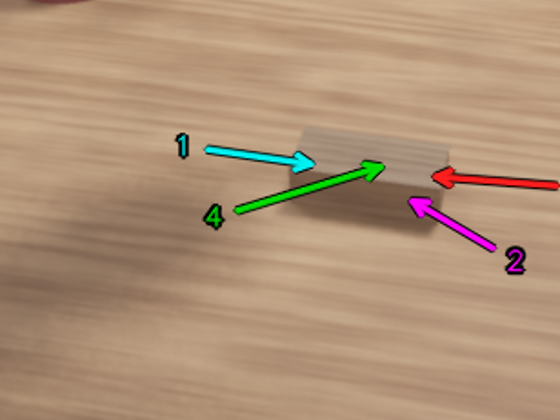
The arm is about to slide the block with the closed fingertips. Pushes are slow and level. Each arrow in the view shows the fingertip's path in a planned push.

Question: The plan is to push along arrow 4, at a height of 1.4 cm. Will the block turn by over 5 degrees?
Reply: Yes
